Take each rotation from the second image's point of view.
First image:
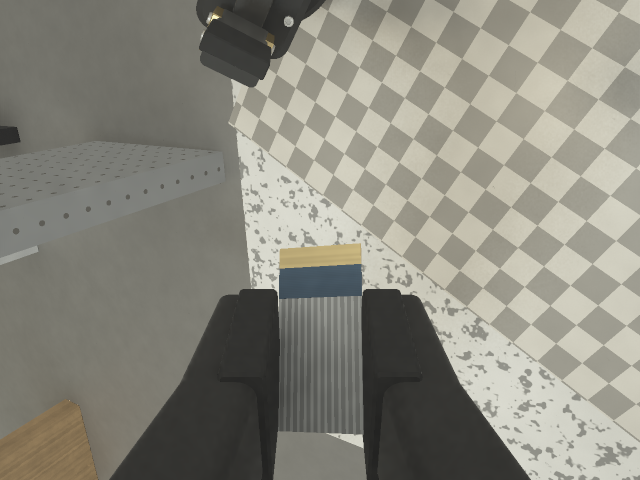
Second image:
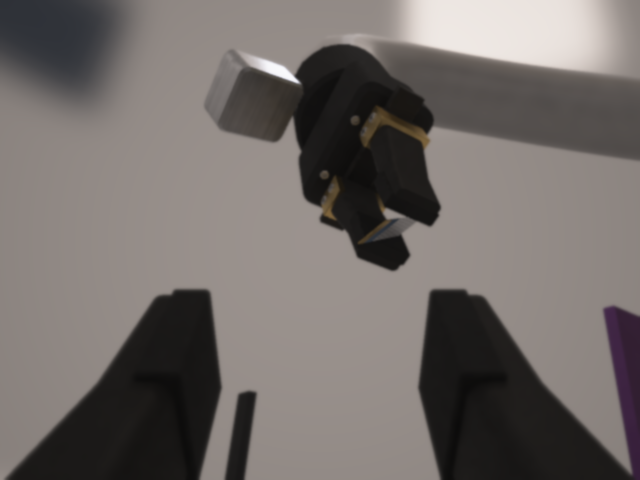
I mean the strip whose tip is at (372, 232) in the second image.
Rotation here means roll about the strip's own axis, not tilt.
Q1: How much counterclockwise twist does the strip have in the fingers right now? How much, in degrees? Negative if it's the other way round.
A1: -17
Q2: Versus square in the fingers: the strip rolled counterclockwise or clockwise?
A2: Clockwise
